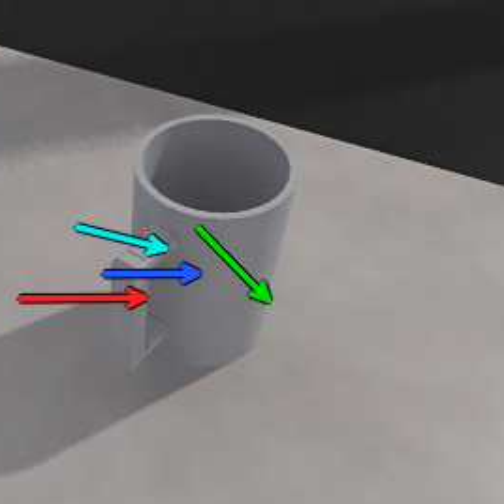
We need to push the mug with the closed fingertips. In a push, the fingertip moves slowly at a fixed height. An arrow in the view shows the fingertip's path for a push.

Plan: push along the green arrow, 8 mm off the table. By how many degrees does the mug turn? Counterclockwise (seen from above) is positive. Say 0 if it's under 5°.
-41
